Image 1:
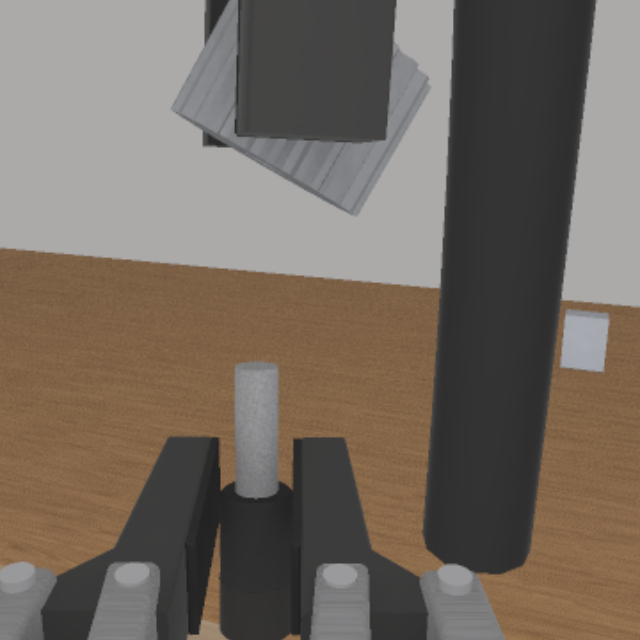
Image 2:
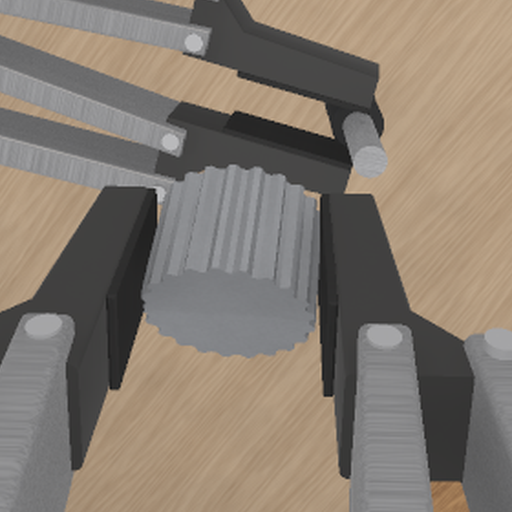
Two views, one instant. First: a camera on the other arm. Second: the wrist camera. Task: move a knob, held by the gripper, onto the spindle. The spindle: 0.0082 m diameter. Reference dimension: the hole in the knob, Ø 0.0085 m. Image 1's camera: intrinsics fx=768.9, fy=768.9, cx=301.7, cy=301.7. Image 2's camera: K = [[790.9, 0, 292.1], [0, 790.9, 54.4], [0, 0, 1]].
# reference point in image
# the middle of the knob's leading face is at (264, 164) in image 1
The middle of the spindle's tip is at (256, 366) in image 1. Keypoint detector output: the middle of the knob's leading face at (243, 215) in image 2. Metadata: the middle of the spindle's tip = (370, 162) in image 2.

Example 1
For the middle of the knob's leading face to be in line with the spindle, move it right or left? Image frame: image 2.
Right
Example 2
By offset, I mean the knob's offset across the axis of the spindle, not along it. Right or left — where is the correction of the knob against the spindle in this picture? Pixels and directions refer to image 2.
Right
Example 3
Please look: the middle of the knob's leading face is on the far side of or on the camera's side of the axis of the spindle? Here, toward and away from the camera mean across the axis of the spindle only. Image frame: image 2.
Camera's side
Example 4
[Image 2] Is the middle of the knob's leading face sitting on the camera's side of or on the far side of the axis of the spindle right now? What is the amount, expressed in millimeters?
9 mm to the camera's side
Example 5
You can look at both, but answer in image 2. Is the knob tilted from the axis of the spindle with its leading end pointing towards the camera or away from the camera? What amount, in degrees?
27° towards
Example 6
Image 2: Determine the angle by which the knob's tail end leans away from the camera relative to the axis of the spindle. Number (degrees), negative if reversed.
27
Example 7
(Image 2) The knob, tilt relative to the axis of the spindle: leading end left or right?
Right
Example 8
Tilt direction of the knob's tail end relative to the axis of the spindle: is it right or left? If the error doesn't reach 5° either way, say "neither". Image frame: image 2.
Left
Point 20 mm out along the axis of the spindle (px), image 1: (256, 260)
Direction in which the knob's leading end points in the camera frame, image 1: [-0.50, 0.86, 0.10]
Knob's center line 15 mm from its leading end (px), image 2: (232, 285)
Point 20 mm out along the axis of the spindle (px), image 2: (383, 198)
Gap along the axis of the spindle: 36 mm
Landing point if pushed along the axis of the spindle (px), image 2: (246, 145)
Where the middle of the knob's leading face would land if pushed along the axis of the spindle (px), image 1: (264, 407)
